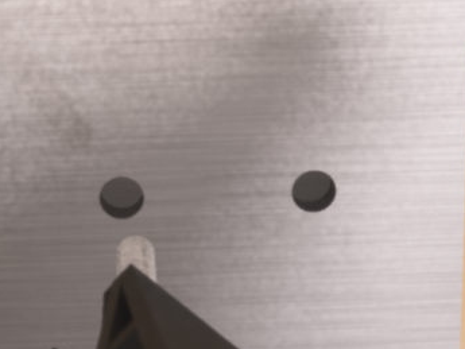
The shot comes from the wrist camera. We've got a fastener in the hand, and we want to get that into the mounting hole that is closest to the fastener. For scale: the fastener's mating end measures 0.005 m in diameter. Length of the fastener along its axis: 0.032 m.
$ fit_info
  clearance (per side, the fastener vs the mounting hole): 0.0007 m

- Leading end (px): (135, 252)
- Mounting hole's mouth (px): (121, 198)
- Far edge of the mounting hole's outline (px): (121, 219)
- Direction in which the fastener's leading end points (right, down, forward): [-0.01, -0.22, 0.98]
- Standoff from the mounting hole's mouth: 16.4 mm
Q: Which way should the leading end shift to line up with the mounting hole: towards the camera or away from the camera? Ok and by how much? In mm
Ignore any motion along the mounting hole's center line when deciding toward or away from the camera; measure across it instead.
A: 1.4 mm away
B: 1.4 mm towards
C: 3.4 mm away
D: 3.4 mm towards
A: B
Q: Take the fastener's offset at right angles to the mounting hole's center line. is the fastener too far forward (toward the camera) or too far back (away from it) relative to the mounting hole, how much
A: too far back, 1.4 mm
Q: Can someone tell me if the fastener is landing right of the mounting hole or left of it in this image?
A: It's landing right of it.
